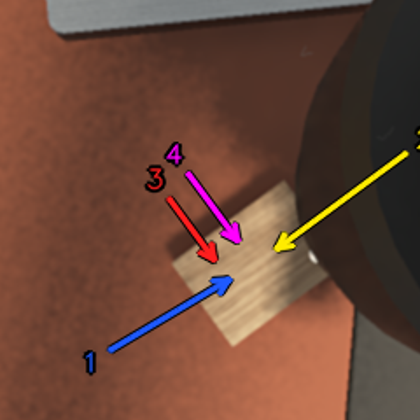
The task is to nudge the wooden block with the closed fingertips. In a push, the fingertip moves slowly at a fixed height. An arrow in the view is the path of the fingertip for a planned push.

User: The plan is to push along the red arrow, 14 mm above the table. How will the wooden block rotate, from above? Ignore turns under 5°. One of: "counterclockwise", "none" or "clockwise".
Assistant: counterclockwise
